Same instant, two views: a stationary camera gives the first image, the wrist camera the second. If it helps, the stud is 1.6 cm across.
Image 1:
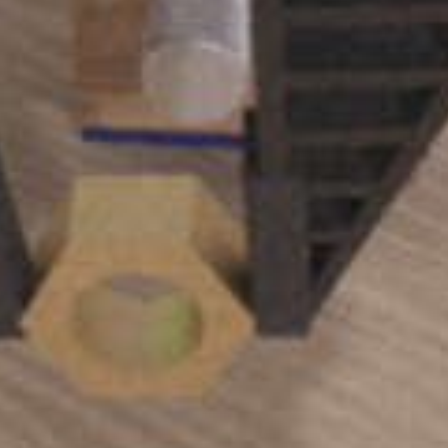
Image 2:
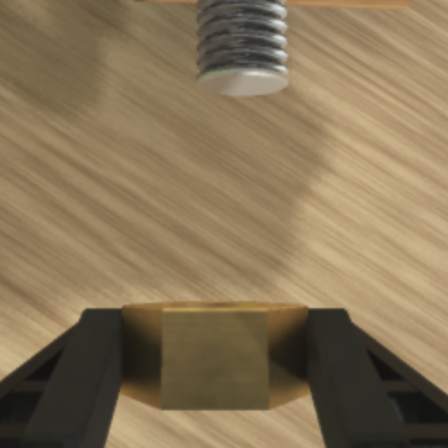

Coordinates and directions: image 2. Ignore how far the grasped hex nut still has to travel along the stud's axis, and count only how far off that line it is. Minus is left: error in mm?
-4.6 mm

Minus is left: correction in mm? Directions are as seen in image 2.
4.6 mm

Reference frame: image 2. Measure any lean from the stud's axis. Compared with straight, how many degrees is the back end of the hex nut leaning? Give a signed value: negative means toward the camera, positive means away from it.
-2°
